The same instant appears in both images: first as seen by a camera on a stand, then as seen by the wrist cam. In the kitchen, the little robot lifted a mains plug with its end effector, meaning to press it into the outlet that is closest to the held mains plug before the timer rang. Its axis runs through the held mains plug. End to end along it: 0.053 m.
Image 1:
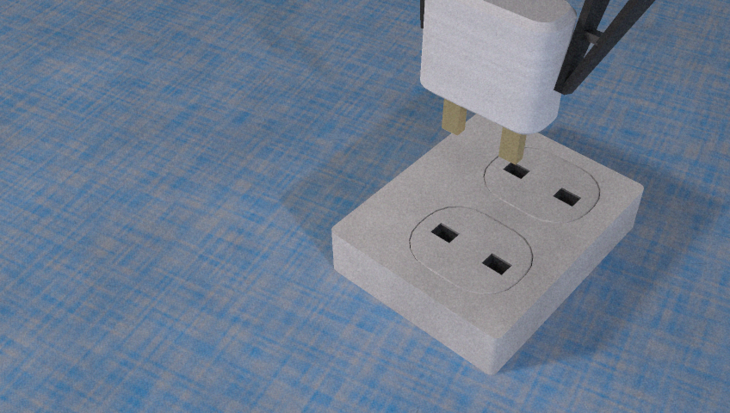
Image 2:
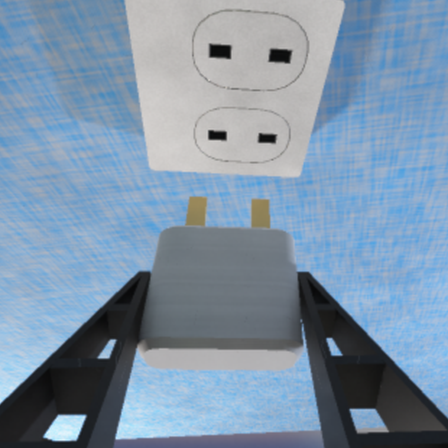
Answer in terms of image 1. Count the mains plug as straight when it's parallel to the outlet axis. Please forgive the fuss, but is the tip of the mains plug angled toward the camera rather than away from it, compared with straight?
Yes
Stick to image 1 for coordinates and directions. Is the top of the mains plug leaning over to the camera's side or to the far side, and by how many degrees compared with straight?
To the far side, 2.4 degrees.
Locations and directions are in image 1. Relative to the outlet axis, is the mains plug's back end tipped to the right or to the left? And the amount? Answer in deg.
1.1 degrees right
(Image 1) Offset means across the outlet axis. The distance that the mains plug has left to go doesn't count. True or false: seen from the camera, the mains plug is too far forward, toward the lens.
False
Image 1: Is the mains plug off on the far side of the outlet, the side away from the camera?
Yes
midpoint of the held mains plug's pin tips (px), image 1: (481, 144)
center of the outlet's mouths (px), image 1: (470, 248)
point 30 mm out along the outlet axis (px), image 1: (477, 184)
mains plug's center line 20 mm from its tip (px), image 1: (487, 91)
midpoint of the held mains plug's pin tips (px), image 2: (229, 200)
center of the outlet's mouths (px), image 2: (242, 137)
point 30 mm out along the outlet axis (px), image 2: (241, 191)
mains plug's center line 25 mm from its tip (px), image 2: (226, 262)
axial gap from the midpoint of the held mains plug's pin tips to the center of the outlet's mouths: 39.6 mm
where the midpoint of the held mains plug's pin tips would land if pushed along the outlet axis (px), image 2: (232, 124)
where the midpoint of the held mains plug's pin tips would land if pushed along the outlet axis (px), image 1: (472, 230)
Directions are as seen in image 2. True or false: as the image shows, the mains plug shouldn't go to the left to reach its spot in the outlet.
True
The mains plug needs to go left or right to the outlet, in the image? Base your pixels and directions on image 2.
Right
